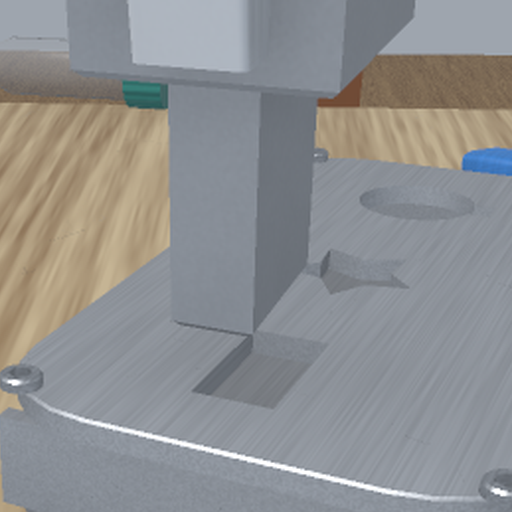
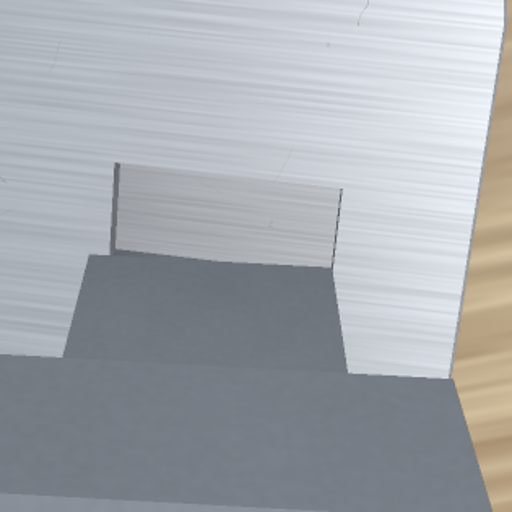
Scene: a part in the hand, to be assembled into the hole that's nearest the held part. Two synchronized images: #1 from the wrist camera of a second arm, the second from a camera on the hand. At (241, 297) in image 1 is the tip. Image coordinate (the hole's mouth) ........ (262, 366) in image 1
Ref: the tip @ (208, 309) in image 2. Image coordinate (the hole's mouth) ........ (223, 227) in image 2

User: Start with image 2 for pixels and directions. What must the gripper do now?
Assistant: Swing the part's rear end 4.6° left, pivoting on its tip. Shift the part 4 mm towards the camera. Then push it straight in.
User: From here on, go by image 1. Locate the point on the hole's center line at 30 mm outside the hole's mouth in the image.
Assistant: (277, 155)
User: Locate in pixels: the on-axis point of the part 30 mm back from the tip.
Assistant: (247, 77)
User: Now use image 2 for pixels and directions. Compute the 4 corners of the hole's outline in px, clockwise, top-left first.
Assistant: (114, 162), (342, 188), (330, 292), (108, 265)
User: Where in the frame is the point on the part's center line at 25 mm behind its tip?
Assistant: (198, 479)
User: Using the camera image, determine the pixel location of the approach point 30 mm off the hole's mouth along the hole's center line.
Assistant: (187, 397)
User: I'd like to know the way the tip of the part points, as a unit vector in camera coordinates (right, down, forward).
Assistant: [0.02, -0.29, 0.96]
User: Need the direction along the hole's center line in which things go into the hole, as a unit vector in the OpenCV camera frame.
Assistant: [0.10, -0.29, 0.95]
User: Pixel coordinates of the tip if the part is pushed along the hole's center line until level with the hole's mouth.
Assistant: (218, 260)
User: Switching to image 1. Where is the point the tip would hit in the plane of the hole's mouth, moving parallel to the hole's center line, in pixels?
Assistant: (238, 361)
